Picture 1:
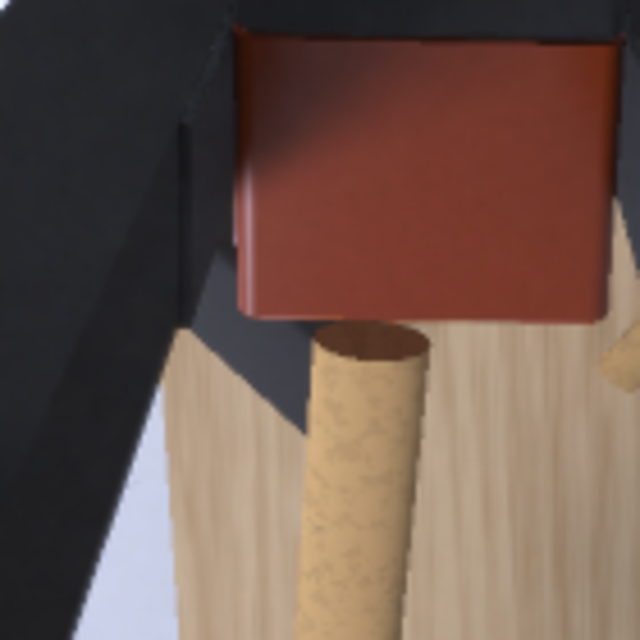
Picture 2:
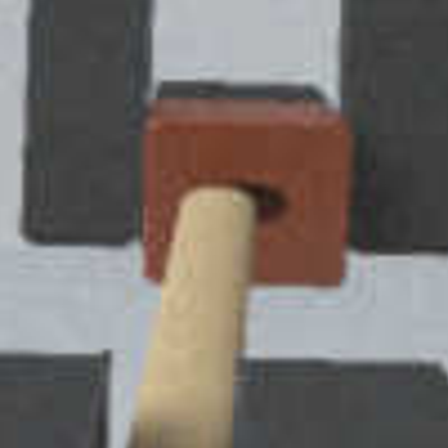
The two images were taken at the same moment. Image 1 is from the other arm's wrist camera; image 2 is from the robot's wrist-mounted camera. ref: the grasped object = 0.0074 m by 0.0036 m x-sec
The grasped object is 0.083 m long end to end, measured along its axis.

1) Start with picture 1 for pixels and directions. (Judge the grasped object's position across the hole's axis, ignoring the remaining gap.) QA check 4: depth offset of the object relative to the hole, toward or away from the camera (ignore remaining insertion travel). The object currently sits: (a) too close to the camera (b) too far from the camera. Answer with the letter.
a
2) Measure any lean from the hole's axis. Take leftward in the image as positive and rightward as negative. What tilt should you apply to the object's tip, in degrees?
3.3°
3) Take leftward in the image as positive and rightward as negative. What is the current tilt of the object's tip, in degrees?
-3.3°
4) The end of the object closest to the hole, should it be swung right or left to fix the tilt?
It should be swung left.
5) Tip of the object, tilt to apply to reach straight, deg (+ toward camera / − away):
-6.4°
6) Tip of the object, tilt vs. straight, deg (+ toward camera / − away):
6.4°
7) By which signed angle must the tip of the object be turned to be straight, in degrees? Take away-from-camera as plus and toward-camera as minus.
+6.4°
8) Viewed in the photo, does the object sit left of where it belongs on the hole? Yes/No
Yes
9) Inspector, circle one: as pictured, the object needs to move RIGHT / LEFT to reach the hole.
Right
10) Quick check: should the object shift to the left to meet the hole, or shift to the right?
It should shift to the right.
